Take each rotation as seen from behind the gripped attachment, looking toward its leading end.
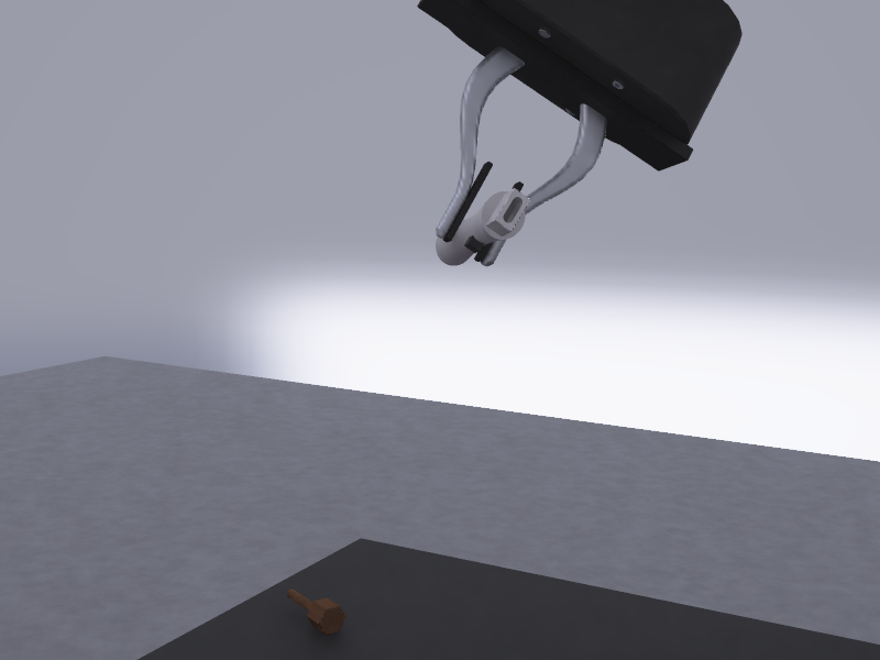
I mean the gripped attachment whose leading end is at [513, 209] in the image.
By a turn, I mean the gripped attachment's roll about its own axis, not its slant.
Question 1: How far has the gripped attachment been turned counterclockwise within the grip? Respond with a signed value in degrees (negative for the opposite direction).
4
